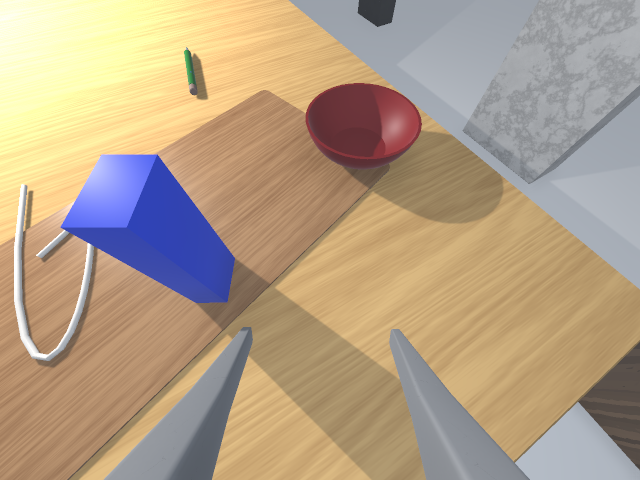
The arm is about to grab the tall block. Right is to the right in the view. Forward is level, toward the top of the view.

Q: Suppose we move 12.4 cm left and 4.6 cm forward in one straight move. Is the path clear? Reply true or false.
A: false
